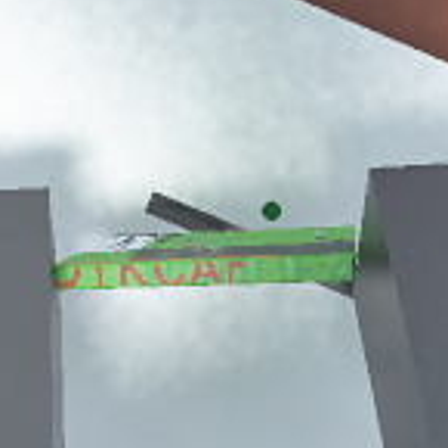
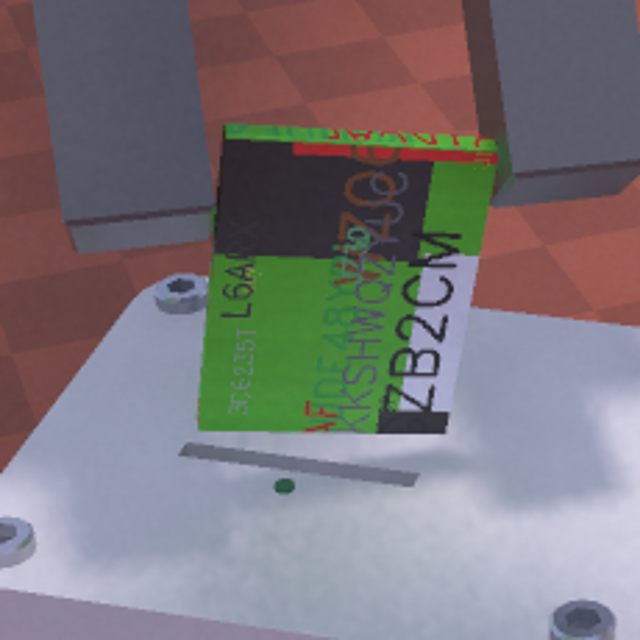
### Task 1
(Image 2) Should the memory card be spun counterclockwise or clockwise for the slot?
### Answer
Clockwise
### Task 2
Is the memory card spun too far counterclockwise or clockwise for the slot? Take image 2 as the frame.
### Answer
Counterclockwise
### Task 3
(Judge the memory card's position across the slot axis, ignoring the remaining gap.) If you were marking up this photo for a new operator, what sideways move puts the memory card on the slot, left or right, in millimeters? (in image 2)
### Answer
Left, 3 mm
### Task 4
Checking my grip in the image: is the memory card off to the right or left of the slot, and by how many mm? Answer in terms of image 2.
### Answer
Right, 3 mm
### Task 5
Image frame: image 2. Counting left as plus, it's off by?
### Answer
-3 mm
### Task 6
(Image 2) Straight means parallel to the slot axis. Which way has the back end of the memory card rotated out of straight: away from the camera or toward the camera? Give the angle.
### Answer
Toward the camera, 4°
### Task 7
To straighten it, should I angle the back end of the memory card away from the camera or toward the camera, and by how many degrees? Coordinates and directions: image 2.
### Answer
Away from the camera, 4 degrees
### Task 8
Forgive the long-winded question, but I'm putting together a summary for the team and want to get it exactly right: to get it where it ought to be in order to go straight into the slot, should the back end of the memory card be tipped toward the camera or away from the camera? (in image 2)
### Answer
Away
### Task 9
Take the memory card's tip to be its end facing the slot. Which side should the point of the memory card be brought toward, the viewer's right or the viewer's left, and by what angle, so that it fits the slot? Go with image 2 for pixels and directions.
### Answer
The viewer's right, 11°
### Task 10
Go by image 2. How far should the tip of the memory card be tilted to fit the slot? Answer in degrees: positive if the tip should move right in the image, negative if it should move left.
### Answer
+11°
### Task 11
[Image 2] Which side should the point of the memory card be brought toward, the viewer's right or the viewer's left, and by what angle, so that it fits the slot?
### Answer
The viewer's right, 11°
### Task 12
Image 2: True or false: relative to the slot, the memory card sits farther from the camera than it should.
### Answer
False
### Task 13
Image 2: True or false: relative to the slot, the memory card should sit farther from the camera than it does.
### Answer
True
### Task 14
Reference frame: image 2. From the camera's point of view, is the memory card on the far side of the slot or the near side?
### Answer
The near side
